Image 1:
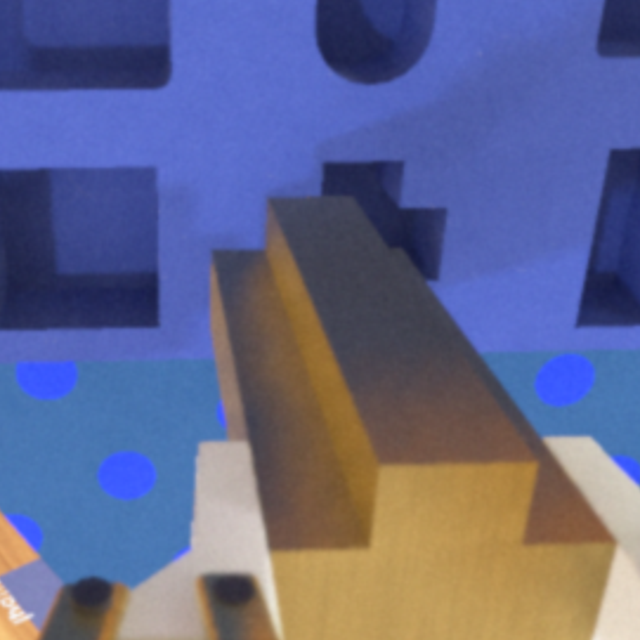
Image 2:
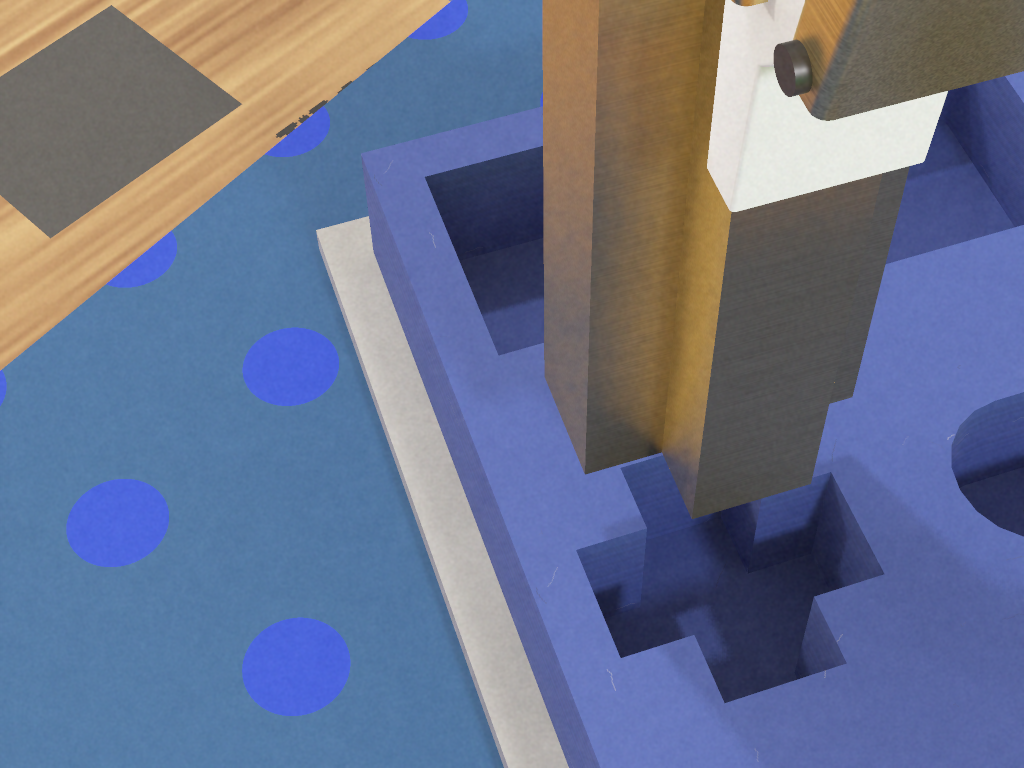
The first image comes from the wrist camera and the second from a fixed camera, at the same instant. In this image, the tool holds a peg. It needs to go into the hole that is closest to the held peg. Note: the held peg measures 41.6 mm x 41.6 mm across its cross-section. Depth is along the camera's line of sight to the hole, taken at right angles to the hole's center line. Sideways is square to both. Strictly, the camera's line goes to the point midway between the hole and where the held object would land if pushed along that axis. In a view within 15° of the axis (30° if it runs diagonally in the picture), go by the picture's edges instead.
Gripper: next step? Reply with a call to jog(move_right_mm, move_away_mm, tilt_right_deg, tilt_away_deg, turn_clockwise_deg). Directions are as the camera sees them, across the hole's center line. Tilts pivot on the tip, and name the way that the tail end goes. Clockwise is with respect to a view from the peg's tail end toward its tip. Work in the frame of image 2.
jog(8.4, -14.8, 0, 0, -1)
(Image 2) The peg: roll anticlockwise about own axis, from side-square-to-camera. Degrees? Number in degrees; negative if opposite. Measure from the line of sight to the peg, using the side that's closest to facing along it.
27
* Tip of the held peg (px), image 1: (303,286)
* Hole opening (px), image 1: (357,246)
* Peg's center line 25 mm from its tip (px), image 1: (324,337)
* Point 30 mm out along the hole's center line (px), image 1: (386,295)
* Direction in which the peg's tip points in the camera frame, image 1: [-0.04, -0.42, 0.91]
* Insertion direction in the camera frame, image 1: [-0.04, -0.42, 0.91]
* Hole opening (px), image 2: (729,562)
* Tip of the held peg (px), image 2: (697,386)
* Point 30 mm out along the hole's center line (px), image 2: (747,456)
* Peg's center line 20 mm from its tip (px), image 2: (707,304)
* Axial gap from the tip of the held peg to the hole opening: 24.0 mm
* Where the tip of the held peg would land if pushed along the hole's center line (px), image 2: (687,473)
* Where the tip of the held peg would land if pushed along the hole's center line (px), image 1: (288,248)
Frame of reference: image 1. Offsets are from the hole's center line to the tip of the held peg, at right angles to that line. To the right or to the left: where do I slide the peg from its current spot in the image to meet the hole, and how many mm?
To the right, 15.1 mm
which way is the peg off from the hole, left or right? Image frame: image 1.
left
